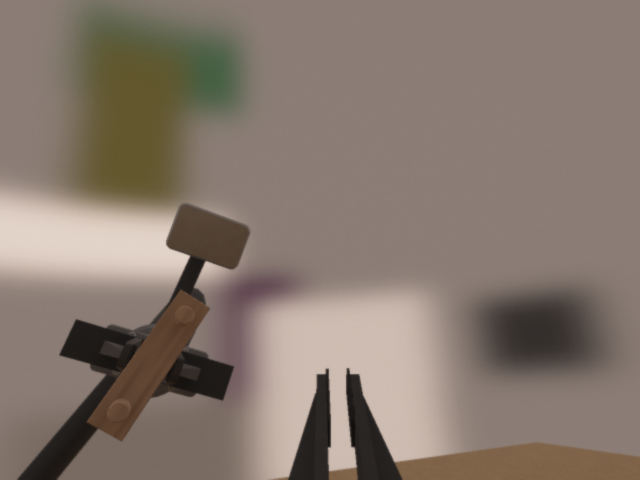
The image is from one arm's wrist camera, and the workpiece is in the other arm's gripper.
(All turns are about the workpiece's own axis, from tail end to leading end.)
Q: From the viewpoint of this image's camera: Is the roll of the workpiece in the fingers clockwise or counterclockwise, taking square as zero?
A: clockwise
